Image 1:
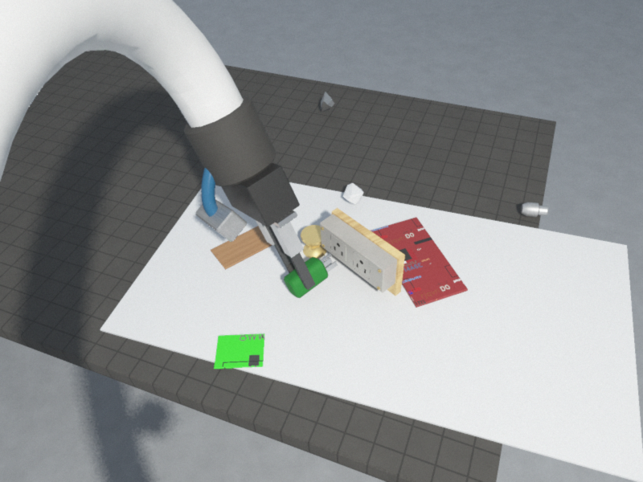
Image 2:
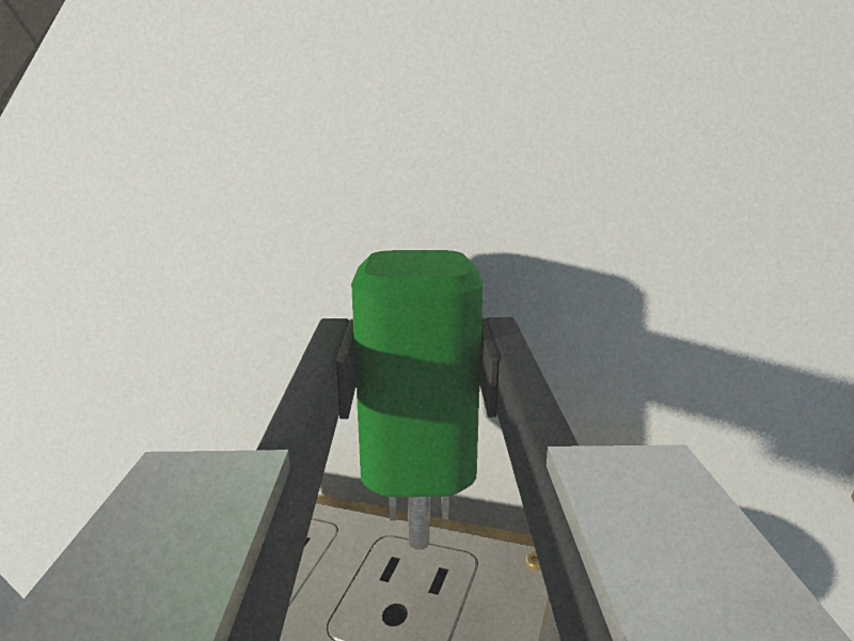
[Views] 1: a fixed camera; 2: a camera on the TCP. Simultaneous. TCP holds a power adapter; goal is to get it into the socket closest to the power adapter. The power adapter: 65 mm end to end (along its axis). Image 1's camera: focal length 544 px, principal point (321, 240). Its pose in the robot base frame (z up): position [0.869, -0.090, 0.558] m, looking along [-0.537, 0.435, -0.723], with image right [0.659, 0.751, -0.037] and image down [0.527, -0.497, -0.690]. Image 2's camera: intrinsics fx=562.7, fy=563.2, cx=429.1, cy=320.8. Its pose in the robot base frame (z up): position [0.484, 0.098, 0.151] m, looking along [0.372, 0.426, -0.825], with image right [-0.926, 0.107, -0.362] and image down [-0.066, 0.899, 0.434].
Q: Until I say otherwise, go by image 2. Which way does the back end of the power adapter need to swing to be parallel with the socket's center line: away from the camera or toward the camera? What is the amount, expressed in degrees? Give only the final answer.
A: 4° toward
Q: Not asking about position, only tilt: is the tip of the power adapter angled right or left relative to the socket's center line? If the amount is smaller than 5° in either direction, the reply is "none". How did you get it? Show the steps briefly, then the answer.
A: Tip at (419, 526)
50 mm back along its center line: (417, 330)
If it were straight, that would be at (385, 341)
The difference has a component of 34.8 px right
At about 4.86 px/mm, that's 34.8 / 4.86 = 7.2 mm
Its back end leans asin(7.2 / 50) = 8° that way, so its tip points left
So: left
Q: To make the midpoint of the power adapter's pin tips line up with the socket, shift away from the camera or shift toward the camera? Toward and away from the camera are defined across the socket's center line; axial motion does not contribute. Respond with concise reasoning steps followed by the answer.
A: Image 2: tip at (419, 526), socket at (405, 592)
Image 1: tip at (332, 258), socket at (338, 248)
Let g be the gap along the axis, d the offset away from image 2's camera, and s the offset to the right in image 2
s ≈ 6.1 mm
In image 2 it looks 13.0 mm out along the axis: 0.65 g + 0.76 d - 0.02 s = 13.0
In image 1 it looks 5.6 mm across the axis (down is positive): 0.91 d - 0.41 s = 5.6
Solving: g = 9.8 mm, d = 8.9 mm
So: toward
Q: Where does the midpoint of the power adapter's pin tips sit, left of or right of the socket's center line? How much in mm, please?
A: 6.1 mm right
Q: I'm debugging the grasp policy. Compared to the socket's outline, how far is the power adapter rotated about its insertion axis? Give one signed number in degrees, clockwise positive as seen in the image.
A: -23°
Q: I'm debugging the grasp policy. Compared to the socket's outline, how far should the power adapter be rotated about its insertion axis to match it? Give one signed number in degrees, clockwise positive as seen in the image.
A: 23°
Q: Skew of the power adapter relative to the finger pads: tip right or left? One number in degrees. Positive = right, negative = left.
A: 0
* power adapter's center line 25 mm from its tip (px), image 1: (316, 269)
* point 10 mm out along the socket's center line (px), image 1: (332, 252)
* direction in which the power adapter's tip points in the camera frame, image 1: [0.78, -0.55, 0.30]
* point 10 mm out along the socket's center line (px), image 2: (398, 561)
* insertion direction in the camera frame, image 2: [0.13, 0.90, 0.42]
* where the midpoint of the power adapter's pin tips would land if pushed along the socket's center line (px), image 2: (424, 556)
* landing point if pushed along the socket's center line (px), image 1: (338, 253)
